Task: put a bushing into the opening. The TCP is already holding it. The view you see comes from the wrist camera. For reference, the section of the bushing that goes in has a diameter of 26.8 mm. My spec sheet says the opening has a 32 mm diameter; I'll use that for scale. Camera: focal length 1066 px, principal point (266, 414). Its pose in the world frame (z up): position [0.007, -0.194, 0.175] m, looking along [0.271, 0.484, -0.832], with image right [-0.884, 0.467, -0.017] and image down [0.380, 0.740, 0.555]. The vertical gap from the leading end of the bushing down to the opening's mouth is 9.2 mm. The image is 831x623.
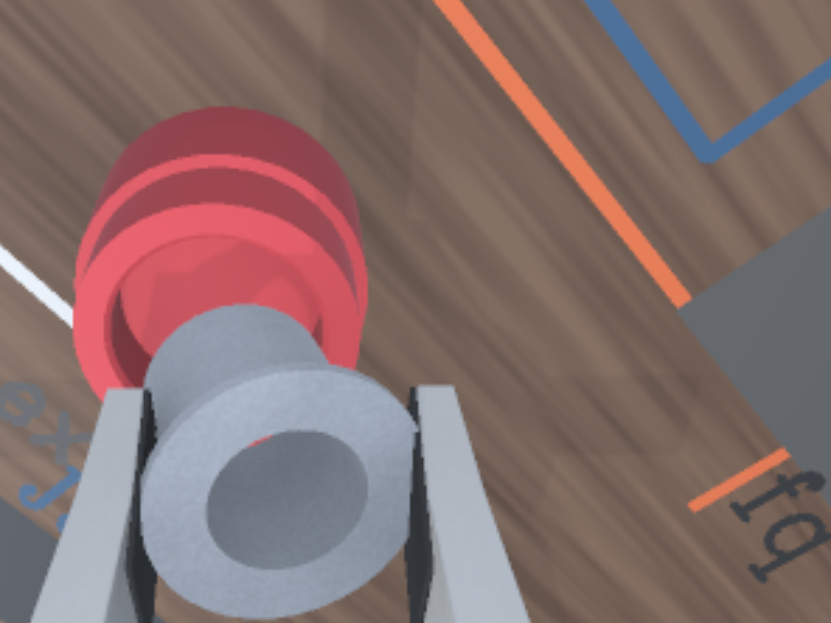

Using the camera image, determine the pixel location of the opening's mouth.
(216, 338)
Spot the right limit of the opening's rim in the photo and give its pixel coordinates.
(322, 349)
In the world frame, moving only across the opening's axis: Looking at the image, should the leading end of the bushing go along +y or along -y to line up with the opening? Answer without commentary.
-y
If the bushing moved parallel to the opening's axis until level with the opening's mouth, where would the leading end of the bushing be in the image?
(237, 357)
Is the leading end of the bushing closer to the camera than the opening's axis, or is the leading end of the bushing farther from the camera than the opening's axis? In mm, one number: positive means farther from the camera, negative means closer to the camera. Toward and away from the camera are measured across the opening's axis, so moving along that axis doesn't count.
2.8
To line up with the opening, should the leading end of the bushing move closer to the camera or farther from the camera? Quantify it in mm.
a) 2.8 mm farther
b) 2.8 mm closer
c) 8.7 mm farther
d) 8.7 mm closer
b
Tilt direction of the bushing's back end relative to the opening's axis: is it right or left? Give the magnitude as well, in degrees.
right, 15°
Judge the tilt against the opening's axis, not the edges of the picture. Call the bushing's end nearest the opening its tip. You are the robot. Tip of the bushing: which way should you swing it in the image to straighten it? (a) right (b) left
a
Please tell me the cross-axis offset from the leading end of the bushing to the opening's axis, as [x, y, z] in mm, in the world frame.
[1.3, -4.3, 0.0]
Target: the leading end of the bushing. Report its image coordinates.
(235, 389)
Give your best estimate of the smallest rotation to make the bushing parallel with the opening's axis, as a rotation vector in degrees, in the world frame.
[4, 15, 0]
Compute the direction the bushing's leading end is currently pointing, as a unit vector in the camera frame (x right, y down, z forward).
[-0.25, -0.49, 0.83]
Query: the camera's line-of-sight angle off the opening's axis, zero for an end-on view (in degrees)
30°
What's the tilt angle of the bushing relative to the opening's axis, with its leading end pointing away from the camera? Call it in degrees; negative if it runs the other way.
5
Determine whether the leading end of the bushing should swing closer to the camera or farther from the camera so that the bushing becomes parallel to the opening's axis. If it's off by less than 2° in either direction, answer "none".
closer
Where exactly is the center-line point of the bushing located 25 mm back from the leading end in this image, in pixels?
(280, 485)
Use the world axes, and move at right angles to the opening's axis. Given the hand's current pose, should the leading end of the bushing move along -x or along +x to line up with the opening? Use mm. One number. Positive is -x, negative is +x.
-1.3
